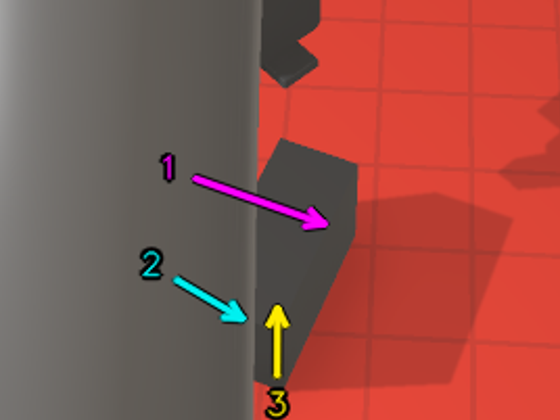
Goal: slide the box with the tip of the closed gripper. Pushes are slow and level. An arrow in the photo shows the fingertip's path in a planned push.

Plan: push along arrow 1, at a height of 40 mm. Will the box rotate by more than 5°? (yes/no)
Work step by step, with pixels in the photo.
The push goes from [195, 178] to [323, 223].
In the photo, it goes mostly right.
The center of mass is at [281, 264].
The push's line passes above the center of mass.
Pushing right, above the center of mass, turns it clockwise.
Answer: yes
